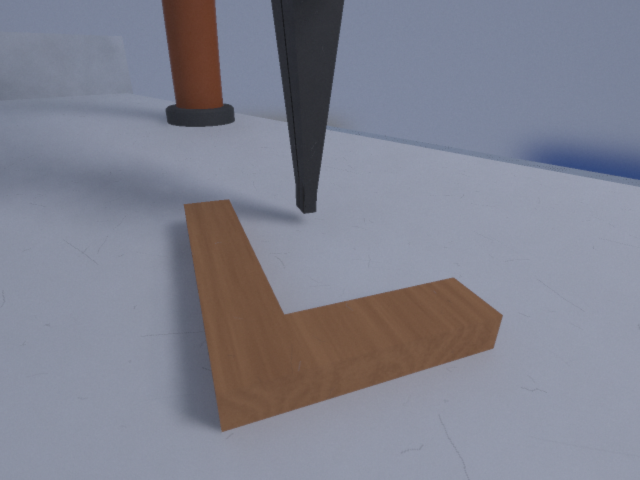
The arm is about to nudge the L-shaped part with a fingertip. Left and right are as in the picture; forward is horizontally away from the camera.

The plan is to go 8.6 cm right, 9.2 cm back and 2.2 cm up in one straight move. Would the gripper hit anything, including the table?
No
